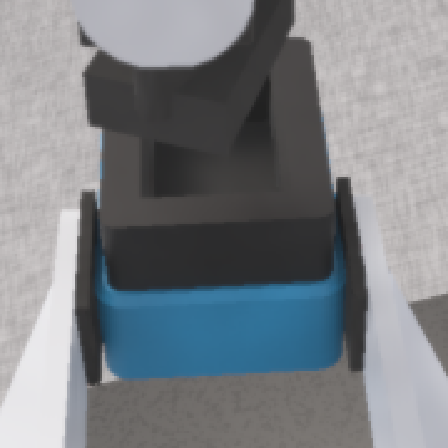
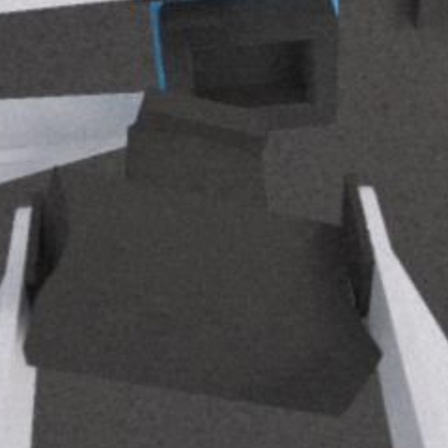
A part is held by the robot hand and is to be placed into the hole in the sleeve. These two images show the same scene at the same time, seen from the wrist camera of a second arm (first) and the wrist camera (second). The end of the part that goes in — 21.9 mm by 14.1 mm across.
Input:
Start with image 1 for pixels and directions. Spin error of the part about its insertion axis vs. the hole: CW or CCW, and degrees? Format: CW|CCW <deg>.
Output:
CW 21.5

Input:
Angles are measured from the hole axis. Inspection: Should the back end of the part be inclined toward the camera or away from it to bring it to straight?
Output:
The back end should be inclined 2.2° away from the camera.

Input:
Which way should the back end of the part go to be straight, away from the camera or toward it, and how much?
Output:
Away from the camera, 2.2 degrees.

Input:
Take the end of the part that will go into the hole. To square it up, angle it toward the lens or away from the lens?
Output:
Toward the lens

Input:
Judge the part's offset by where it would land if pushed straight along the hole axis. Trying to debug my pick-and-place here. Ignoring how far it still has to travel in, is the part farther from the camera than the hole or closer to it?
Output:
Closer

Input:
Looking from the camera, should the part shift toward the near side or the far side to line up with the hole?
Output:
Far side

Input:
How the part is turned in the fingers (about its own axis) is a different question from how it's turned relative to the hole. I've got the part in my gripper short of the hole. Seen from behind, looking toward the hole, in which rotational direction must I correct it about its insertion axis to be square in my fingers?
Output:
Counter-clockwise

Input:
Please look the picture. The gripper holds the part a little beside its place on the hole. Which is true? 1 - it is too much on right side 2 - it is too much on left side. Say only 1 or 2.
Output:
2
